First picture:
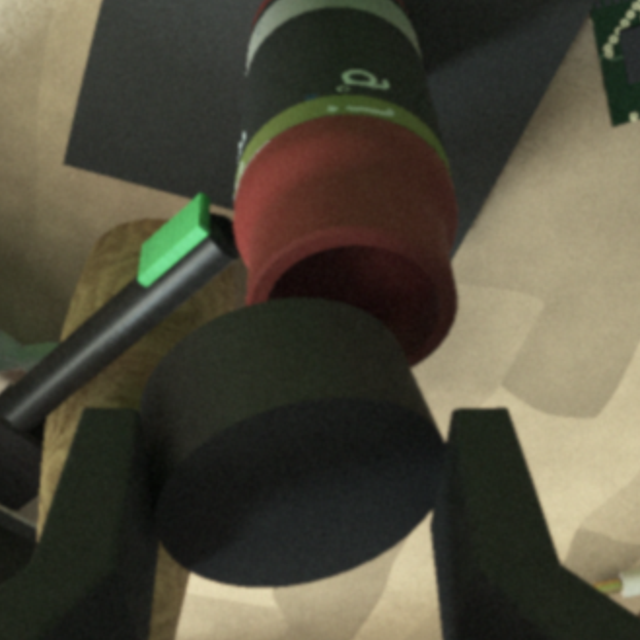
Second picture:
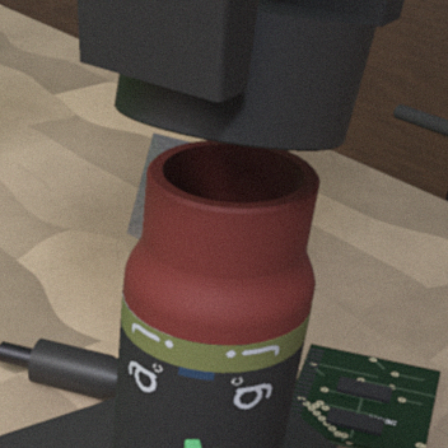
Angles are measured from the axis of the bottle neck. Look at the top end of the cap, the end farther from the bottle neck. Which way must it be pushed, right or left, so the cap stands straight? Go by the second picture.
Left
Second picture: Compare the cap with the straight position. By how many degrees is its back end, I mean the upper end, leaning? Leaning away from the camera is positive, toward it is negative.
+12°
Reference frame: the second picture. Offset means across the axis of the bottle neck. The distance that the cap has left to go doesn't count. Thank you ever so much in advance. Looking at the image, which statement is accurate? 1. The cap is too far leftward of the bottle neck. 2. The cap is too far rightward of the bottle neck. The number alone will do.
1
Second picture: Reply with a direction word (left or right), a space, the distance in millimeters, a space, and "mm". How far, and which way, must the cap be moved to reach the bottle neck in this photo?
right 2 mm
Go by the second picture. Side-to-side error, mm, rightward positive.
-2 mm
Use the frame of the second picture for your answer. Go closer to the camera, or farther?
Farther.
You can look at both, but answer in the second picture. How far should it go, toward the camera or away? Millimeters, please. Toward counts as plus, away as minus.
-10 mm
